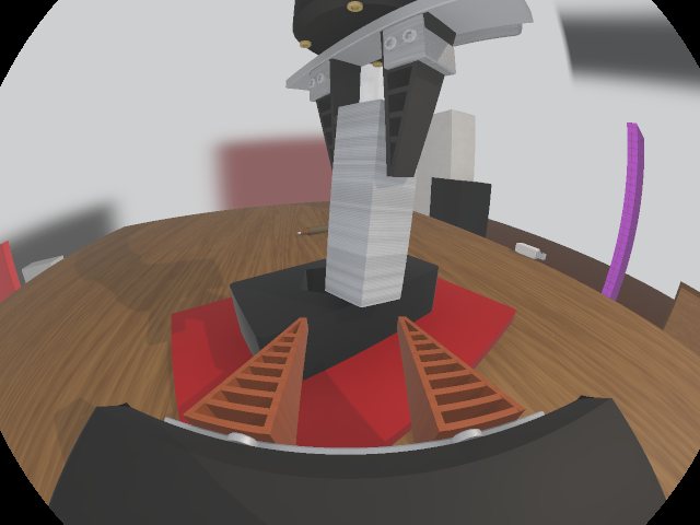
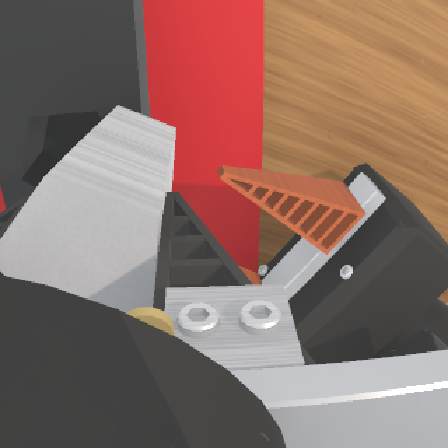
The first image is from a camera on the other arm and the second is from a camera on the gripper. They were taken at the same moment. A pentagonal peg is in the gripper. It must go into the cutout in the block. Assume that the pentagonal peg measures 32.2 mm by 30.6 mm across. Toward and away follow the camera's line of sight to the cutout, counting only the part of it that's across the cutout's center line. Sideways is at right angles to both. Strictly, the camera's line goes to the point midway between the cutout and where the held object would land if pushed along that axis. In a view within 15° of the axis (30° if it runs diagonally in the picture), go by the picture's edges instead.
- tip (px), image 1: [363, 290]
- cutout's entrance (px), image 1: [333, 278]
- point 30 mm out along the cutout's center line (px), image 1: [332, 220]
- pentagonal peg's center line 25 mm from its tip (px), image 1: [368, 234]
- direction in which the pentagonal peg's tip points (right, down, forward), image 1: [-0.08, 0.96, 0.28]
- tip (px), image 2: [132, 155]
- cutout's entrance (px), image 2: [69, 159]
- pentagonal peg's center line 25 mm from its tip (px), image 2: [120, 177]
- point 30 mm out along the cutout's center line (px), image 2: [45, 199]
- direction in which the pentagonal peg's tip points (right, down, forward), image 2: [0.03, -0.39, 0.92]
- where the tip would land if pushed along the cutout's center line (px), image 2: [132, 152]
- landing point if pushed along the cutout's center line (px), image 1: [363, 294]
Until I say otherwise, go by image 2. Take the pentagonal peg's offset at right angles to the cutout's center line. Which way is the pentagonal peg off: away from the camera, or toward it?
toward
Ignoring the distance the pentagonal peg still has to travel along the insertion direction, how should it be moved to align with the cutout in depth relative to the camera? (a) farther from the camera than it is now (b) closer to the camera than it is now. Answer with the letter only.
a
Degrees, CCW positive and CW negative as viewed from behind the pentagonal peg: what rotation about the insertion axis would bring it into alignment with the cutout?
24.6°
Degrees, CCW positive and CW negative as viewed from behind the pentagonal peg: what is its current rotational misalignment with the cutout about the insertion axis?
-24.6°
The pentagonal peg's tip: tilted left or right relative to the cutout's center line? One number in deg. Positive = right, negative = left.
3.9
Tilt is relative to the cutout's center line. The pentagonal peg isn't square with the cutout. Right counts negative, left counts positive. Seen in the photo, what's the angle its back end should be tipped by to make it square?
-3.9°
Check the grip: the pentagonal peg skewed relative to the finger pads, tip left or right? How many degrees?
0.7° right
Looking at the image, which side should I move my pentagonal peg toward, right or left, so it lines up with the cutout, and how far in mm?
Left, 18 mm
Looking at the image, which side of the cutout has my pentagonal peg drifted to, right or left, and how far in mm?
Right, 18 mm
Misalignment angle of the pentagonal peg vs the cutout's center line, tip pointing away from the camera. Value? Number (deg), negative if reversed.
5.5
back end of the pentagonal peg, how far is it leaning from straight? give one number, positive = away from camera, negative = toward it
-5.5°
